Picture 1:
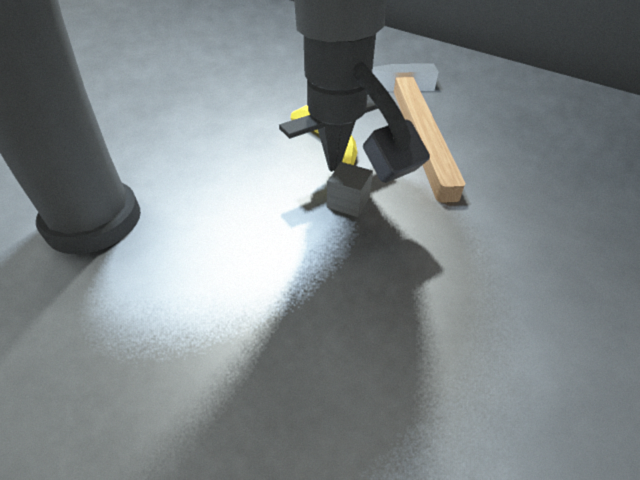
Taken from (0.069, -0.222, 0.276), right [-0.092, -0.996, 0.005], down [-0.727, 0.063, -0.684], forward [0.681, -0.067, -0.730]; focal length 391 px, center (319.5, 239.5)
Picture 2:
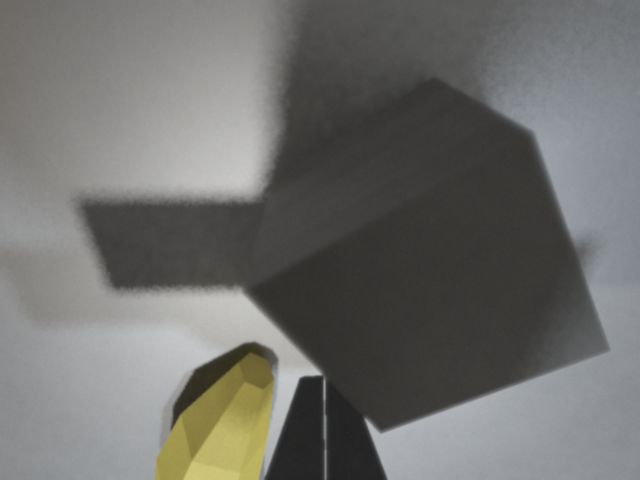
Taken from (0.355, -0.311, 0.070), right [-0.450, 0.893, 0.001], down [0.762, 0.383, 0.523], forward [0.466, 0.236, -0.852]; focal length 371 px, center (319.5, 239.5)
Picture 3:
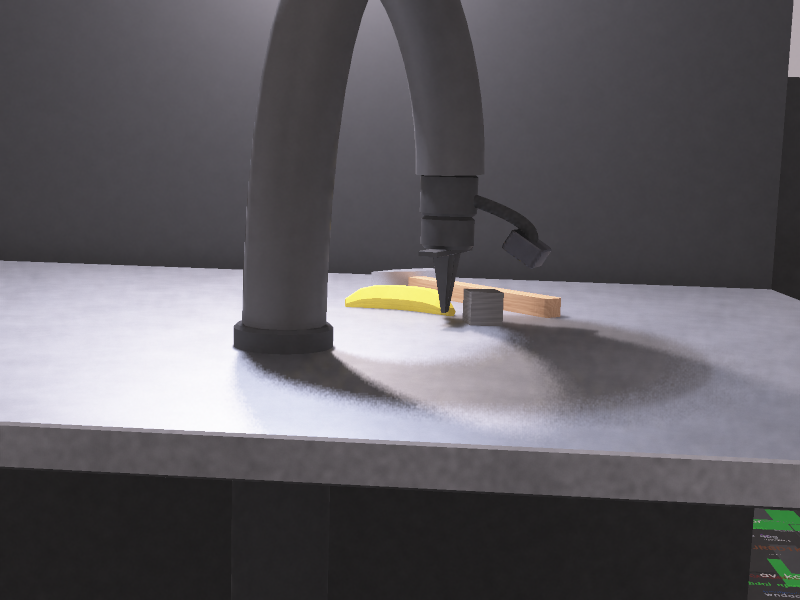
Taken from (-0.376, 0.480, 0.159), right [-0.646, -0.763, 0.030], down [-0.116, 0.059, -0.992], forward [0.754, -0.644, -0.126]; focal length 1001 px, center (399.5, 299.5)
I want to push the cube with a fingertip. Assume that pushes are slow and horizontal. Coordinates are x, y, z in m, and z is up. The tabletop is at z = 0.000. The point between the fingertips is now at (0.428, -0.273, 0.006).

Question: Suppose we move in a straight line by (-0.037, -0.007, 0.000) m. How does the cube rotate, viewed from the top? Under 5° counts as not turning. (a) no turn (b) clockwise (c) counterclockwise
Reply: a
